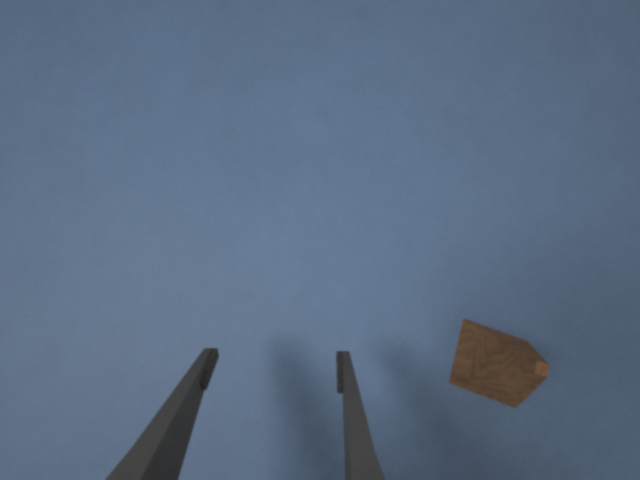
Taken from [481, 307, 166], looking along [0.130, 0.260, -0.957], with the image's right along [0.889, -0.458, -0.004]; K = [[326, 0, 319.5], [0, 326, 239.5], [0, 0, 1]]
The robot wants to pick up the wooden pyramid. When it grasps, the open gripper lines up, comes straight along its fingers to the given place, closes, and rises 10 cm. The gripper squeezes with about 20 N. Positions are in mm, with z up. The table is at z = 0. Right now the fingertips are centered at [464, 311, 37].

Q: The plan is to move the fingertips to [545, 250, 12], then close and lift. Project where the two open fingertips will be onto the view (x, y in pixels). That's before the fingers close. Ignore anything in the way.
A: [462, 389] and [564, 392]

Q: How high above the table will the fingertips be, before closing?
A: 12 mm

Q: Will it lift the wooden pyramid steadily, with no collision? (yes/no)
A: no
